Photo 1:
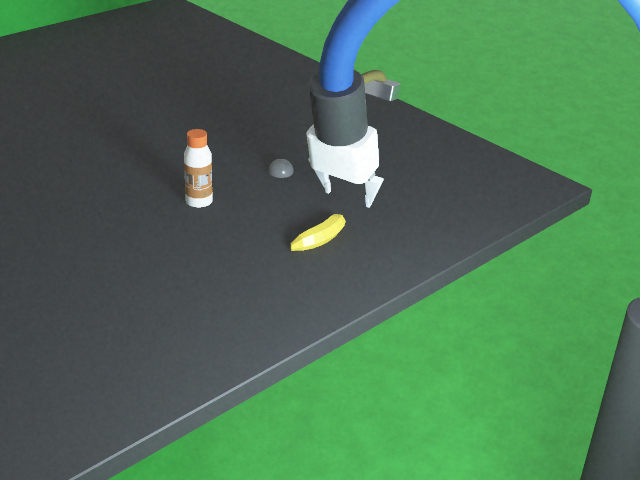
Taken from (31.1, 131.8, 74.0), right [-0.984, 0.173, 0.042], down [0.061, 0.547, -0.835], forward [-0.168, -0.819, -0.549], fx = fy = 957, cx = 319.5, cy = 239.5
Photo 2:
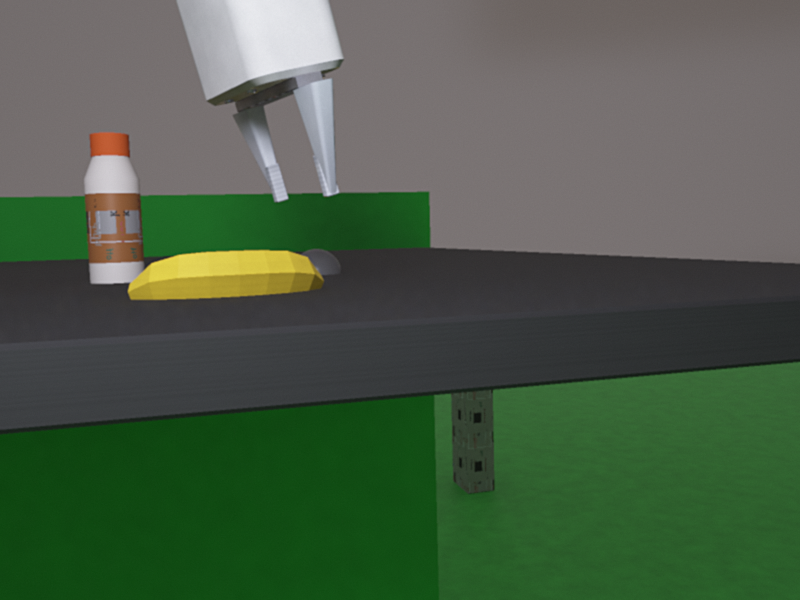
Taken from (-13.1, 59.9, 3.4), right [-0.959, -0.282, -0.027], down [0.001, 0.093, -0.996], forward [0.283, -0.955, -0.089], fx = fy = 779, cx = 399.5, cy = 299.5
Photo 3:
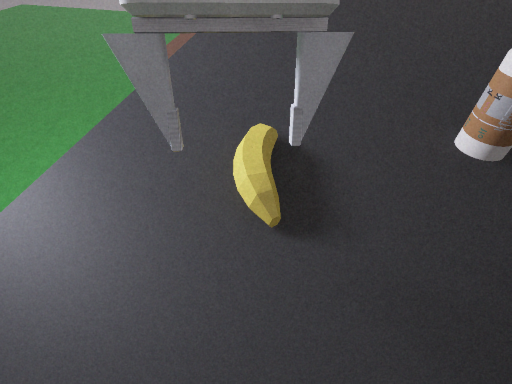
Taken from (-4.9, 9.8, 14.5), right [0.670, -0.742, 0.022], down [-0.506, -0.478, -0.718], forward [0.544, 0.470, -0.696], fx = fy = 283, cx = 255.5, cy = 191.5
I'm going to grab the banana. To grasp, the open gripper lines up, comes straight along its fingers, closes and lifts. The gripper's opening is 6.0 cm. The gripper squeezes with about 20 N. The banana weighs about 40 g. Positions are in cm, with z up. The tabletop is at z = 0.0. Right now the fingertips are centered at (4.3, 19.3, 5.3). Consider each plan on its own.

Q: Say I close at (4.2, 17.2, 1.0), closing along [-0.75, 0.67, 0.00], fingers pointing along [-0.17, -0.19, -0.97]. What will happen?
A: It slips out of the fingers as they lift.

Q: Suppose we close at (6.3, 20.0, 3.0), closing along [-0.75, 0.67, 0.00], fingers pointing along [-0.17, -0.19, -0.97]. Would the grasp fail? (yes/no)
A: yes

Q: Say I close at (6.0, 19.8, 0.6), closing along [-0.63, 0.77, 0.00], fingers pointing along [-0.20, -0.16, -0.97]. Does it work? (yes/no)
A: yes
